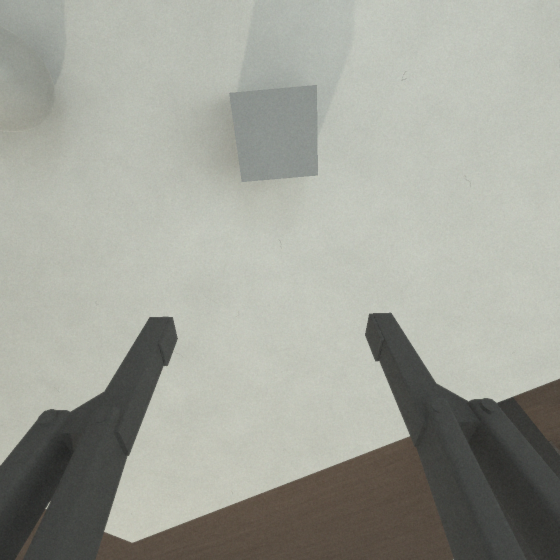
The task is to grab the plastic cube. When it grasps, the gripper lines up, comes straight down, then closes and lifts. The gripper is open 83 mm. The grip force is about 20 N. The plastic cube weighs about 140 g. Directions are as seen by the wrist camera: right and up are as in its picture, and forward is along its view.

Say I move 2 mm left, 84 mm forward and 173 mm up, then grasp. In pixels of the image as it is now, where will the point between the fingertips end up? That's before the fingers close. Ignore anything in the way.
(272, 63)

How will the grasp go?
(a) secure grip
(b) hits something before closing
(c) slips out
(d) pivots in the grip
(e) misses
e

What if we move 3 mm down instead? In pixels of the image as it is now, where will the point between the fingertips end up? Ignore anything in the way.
(272, 333)

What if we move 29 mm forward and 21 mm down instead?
(273, 356)

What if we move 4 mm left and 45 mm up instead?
(262, 223)

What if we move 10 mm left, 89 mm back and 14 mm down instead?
(188, 516)
